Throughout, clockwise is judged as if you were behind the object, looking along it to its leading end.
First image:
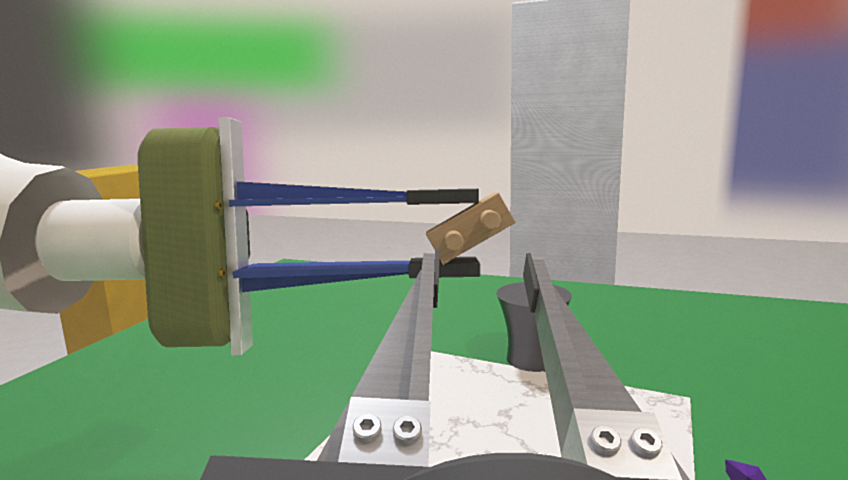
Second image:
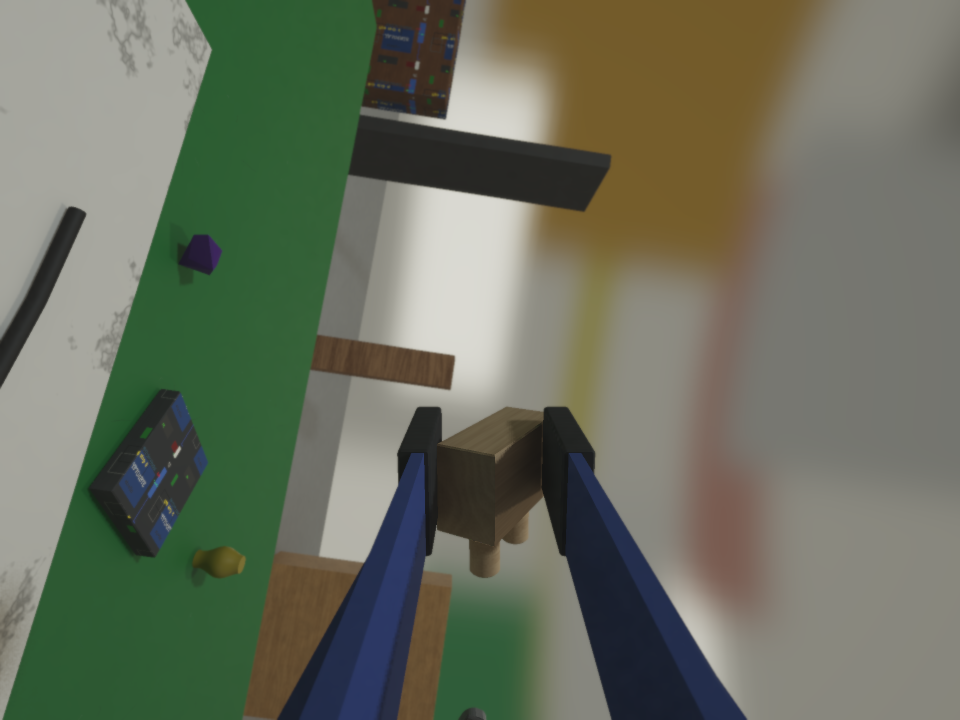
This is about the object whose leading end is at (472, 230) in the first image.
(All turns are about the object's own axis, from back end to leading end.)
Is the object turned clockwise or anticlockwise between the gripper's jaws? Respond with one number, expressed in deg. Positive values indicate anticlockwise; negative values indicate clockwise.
-29
